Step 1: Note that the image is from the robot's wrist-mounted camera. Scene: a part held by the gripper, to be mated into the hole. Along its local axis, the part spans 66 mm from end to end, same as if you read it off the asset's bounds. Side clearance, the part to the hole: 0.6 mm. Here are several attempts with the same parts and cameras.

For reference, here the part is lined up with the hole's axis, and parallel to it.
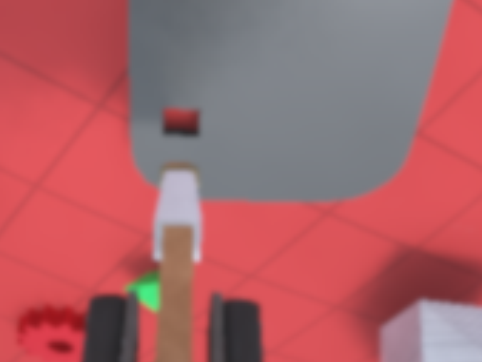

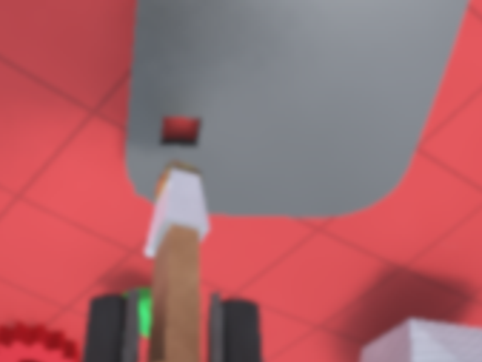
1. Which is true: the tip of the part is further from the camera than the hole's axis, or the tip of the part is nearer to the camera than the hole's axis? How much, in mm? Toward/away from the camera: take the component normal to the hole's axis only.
Further, 3.7 mm
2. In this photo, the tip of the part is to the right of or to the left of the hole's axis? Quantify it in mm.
Left, 0.7 mm
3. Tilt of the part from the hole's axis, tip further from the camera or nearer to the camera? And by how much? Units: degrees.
Nearer, 2°
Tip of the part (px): (178, 167)

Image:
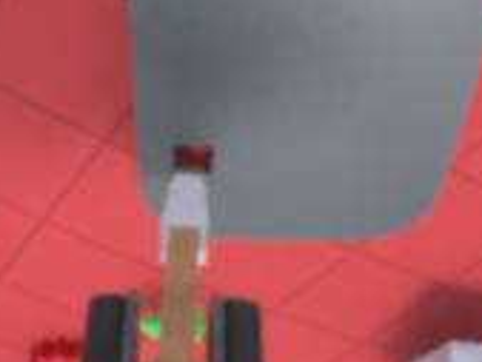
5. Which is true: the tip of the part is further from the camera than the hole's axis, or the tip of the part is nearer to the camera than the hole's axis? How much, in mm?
Further, 3.7 mm
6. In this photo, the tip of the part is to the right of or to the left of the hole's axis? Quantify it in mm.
Left, 0.7 mm
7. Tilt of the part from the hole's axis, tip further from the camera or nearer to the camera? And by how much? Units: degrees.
Further, 2°
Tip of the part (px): (189, 171)

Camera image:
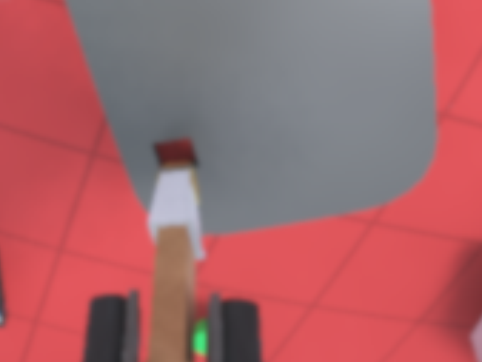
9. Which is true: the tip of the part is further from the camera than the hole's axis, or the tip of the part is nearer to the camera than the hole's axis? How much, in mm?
Further, 2.5 mm
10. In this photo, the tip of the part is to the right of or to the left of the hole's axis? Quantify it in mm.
Right, 0.9 mm
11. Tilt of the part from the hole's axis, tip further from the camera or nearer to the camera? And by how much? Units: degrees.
Nearer, 4°
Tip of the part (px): (179, 167)

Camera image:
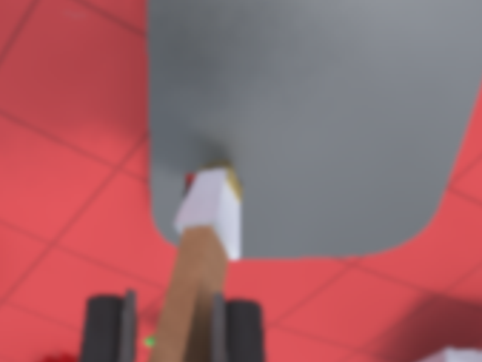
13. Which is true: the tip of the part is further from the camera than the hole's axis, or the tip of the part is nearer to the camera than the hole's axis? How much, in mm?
Nearer, 8.2 mm
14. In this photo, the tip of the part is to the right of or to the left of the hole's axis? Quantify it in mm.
Right, 4.7 mm
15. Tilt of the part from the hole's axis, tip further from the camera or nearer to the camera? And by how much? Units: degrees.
Nearer, 2°
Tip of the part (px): (222, 166)
